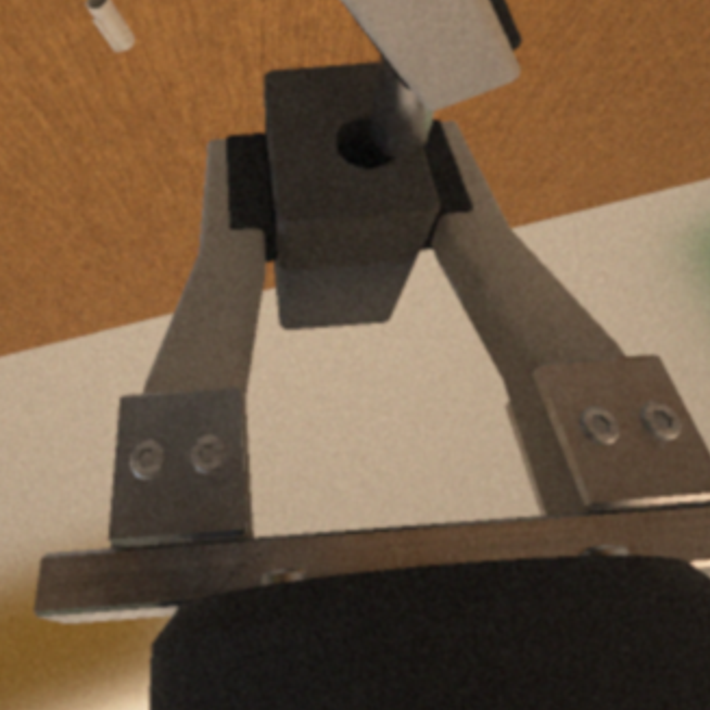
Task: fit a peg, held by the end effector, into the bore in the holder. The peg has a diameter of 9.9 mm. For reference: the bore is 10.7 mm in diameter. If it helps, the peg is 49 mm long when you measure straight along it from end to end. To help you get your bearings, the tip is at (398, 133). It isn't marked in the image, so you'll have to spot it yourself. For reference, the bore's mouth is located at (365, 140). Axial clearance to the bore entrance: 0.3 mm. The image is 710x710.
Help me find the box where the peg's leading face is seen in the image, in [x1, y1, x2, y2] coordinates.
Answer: [369, 110, 426, 157]
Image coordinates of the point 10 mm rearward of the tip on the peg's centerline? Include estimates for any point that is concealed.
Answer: (404, 99)
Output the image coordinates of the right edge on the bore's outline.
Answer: (396, 148)
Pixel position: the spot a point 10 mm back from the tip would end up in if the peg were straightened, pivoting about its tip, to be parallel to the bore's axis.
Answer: (407, 99)
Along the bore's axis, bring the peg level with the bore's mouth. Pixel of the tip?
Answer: (397, 134)
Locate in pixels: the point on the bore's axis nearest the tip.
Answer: (366, 139)
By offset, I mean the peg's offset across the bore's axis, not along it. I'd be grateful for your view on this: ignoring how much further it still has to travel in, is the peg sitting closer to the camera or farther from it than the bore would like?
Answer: farther
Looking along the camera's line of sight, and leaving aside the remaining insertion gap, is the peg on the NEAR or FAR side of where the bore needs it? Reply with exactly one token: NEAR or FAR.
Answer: FAR
